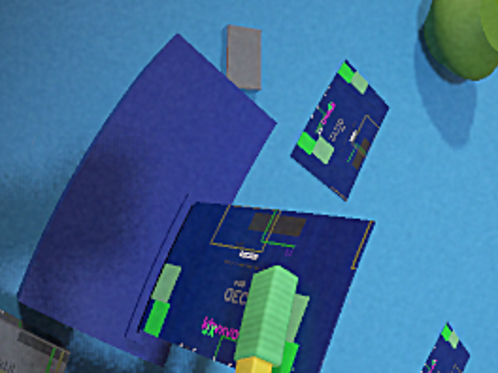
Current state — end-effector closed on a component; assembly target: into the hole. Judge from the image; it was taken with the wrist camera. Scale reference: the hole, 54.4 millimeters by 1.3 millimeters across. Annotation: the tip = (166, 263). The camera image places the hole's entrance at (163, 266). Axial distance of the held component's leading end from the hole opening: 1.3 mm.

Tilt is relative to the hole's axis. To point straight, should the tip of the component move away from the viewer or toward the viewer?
away

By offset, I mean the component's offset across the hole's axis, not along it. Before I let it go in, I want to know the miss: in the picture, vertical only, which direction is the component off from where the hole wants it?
Up

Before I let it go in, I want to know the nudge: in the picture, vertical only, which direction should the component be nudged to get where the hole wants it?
Down

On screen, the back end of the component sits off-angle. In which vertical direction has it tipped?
Down

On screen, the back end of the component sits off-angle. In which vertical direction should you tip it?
Up

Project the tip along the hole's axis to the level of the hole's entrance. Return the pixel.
(165, 263)

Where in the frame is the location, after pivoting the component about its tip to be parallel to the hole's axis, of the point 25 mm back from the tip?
(189, 262)
